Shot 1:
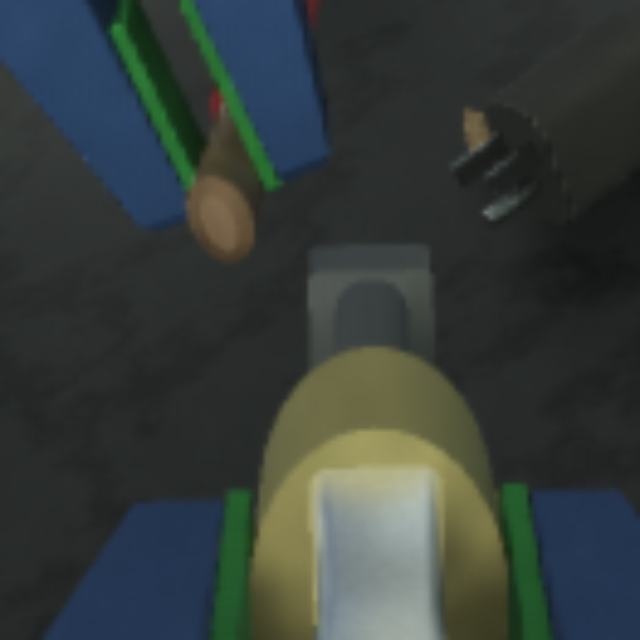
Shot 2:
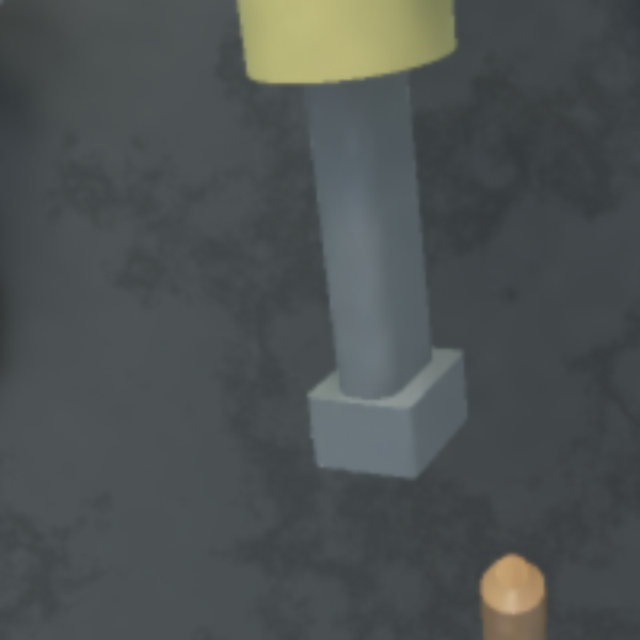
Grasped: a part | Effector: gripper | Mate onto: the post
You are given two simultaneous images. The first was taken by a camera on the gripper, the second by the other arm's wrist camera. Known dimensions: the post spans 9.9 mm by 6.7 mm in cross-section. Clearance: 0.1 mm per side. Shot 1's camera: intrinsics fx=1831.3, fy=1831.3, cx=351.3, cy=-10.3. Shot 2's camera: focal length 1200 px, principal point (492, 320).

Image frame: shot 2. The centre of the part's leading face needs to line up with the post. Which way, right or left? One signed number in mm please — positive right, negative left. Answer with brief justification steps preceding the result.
Leading end at (394, 441), post at (512, 571)
Gap along the axis ≈ 9.3 mm
Pushed straight on, it lands at (400, 514)
Its miss has a component of 108.5 px left
Scale that way ≈ 9.17 px/mm
Offset = 108.5 / 9.17 = 11.8 mm
Answer: 11.8

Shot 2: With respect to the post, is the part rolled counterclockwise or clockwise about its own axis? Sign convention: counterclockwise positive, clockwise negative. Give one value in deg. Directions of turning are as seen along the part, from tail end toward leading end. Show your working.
Across its leading end, its midline runs from (346, 435) to (444, 447)
Matched to the post, that would run from (340, 444) to (448, 438)
So it's rolled about 21° clockwise
Answer: -21

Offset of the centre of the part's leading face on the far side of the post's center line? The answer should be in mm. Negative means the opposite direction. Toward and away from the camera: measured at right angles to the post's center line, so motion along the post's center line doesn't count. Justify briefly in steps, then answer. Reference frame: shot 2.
Shot 2: leading end at (394, 441), post at (512, 571)
Shot 1: leading end at (371, 315), post at (219, 223)
Let g be the gap along the axis, d the offset away from shot 2's camera, and s the offset to the right in shot 2
s ≈ -11.8 mm
In shot 2 it looks 14.6 mm out along the axis: 0.83 g + 0.55 d + 0.03 s = 14.6
In shot 1 it looks 17.6 mm across the axis (right is positive): 0.68 d - 0.74 s = 17.6
Solving: g = 9.4 mm, d = 13.0 mm
Answer: 13.0

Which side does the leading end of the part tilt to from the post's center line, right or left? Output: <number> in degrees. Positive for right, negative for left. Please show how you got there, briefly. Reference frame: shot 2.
Leading end at (394, 441)
30 mm back along its center line: (367, 179)
If it were straight, that would be at (374, 179)
The difference has a component of 6.9 px left
At about 9.83 px/mm, that's 6.9 / 9.83 = 0.7 mm
Its tail end leans asin(0.7 / 30) = 1° that way, so its leading end points right
Answer: 1

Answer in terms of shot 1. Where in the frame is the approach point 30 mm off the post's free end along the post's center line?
(188, 326)

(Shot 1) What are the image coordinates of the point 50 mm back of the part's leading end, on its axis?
(378, 550)

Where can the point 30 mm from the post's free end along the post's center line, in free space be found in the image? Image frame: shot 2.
(502, 303)

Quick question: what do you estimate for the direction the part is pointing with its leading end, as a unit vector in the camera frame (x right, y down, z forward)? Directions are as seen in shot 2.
[0.06, 0.93, 0.37]

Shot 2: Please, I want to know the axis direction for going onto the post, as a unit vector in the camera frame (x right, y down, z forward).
[0.04, 0.93, 0.37]

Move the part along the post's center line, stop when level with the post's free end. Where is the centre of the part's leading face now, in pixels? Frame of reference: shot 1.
(372, 284)
